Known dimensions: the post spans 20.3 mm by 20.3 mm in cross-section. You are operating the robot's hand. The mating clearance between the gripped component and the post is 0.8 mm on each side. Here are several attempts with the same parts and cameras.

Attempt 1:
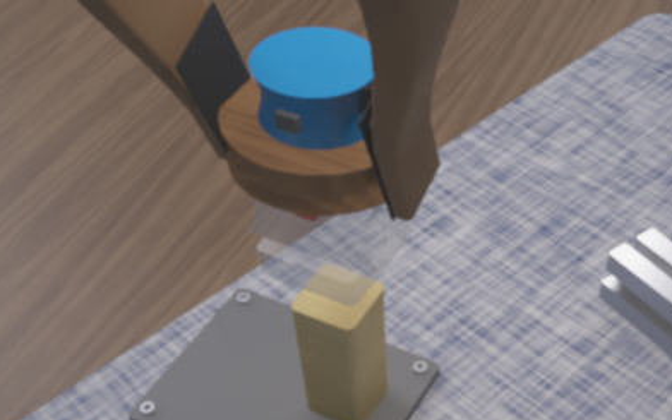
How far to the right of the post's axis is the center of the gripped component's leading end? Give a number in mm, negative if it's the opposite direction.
0.0
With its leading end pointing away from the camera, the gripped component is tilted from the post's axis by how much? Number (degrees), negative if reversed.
0
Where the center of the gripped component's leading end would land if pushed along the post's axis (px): (337, 296)

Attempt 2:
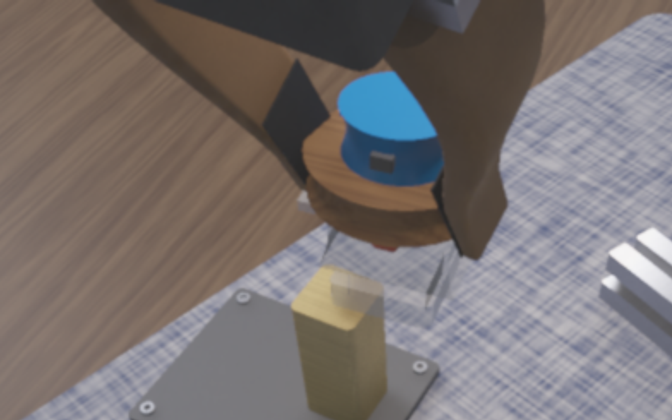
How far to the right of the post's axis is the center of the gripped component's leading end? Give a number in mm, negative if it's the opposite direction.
16.7
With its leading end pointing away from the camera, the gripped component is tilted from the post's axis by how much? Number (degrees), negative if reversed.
0
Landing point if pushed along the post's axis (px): (396, 287)

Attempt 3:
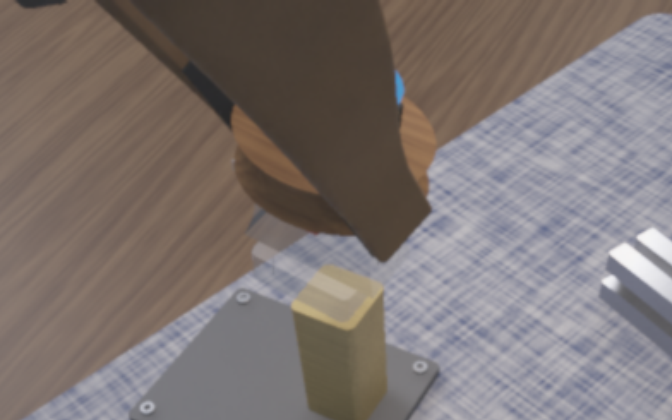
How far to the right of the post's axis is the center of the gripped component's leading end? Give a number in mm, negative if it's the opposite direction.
-2.2
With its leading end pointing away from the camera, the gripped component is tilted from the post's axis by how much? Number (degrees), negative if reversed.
3
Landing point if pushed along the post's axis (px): (330, 305)

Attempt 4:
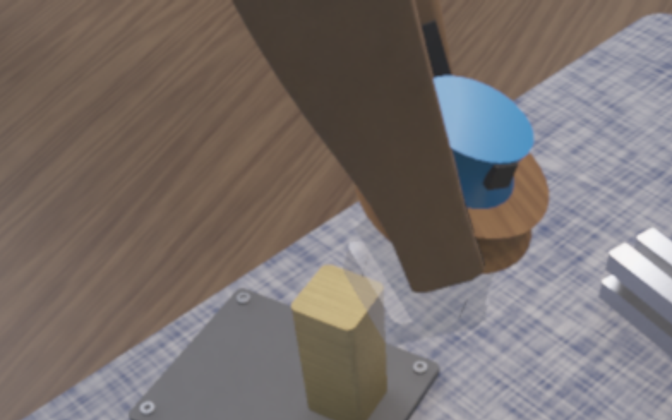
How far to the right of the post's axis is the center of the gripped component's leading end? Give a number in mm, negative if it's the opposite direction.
20.1
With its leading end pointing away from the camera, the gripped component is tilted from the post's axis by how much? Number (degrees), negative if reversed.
1
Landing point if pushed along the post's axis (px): (411, 318)

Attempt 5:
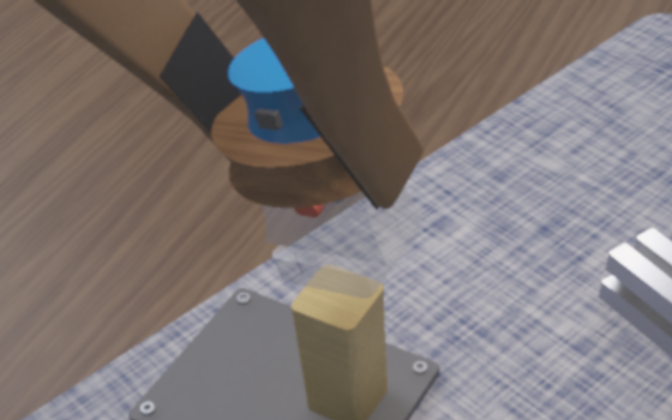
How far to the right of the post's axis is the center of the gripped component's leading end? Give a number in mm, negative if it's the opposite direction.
4.7
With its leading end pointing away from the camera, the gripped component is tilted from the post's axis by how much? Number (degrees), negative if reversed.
-5
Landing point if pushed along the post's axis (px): (354, 293)

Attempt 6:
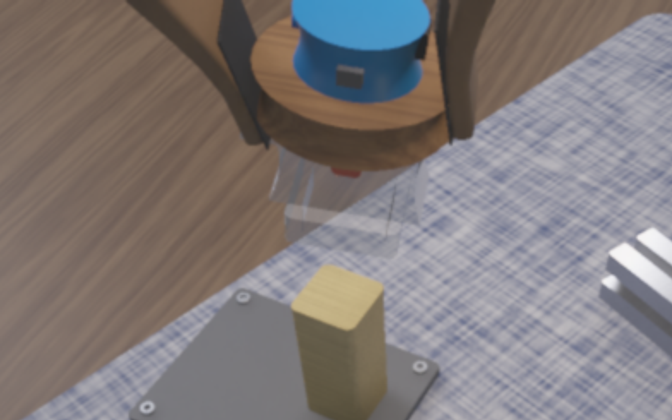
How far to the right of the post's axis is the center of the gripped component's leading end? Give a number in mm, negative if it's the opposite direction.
5.1
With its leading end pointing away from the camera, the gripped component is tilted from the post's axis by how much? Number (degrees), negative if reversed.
4
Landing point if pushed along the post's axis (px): (354, 276)

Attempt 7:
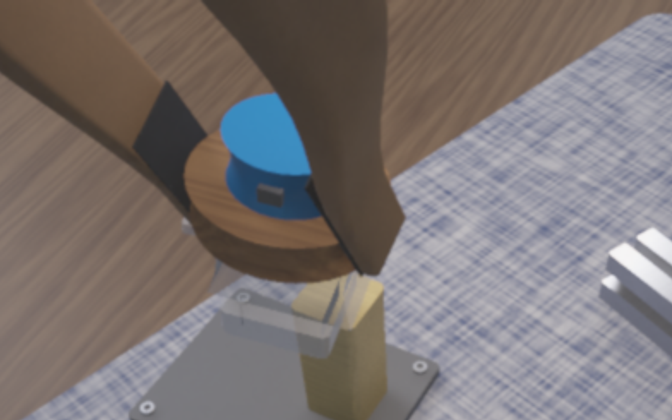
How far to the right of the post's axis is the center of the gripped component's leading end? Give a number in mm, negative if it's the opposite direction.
-13.1
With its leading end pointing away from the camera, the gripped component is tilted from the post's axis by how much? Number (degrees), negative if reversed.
3
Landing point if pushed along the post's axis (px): (294, 325)

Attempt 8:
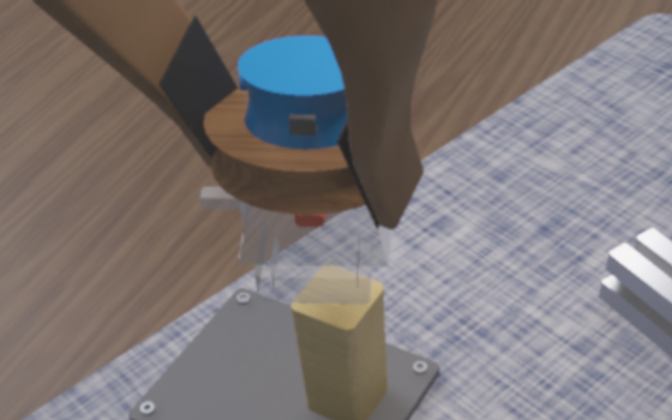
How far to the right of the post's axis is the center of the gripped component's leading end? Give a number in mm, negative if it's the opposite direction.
-4.7
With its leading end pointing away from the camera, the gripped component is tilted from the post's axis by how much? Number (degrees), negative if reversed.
-4
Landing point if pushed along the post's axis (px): (321, 304)
